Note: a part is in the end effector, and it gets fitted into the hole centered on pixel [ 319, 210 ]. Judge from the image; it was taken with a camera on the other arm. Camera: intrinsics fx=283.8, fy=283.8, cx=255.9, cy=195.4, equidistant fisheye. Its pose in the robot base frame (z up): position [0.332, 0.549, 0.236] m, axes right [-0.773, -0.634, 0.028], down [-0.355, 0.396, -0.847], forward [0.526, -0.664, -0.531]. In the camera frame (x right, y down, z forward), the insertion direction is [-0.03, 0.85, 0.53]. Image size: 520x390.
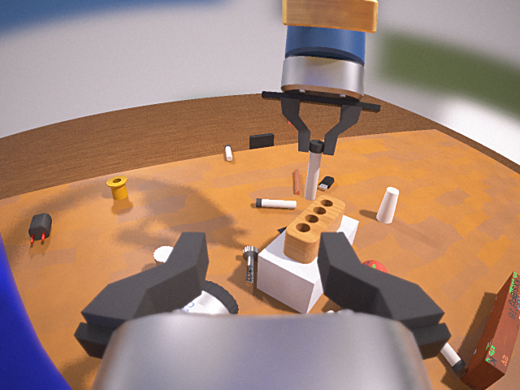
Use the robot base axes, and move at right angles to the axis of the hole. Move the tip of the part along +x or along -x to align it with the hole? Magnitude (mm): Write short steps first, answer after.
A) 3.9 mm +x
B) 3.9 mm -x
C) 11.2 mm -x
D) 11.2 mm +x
Move right ≈ 11.9 mm, along [-0.91, -0.41, 0.00]
Move to the far side ≈ -0.9 mm, along [0.41, -0.91, 0.00]
x: 11.9 × -0.91 + -0.9 × 0.41 = -11.2 mm
Answer: C
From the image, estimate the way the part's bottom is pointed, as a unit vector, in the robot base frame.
[0.00, 0.00, -1.00]
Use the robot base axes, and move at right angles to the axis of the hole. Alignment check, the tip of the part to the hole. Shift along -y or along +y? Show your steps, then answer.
Move right ≈ 11.9 mm, along [-0.91, -0.41, 0.00]
Move to the far side ≈ -0.9 mm, along [0.41, -0.91, 0.00]
y: 11.9 × -0.41 + -0.9 × -0.91 = -4.1 mm
Answer: -y
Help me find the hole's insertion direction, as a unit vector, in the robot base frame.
[0.00, 0.00, -1.00]
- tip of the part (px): (309, 197)
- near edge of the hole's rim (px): (319, 214)
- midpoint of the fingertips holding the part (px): (315, 153)
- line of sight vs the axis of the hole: 56°
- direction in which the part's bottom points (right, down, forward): [-0.02, 0.85, 0.53]
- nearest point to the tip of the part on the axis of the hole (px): (321, 200)
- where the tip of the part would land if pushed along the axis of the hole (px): (308, 208)
